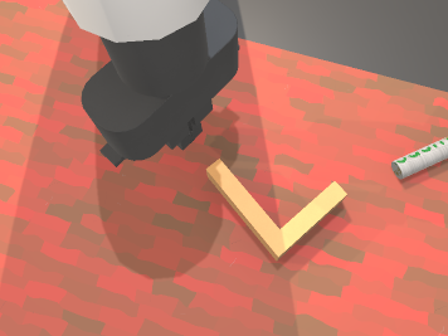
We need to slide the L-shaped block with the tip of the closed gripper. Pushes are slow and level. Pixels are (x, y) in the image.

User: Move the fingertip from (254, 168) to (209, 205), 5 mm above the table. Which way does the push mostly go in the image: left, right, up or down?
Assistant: left

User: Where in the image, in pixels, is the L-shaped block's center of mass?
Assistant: (273, 211)

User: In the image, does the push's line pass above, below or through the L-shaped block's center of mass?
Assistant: Above it

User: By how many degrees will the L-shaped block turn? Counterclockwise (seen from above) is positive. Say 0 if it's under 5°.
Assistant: 36
